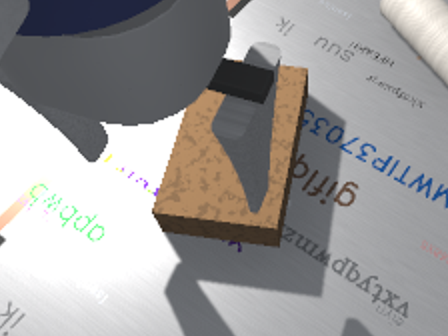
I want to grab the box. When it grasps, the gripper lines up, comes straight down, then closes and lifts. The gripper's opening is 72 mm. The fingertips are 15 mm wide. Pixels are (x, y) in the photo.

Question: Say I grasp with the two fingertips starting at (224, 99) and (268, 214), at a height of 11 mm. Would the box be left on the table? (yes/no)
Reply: yes
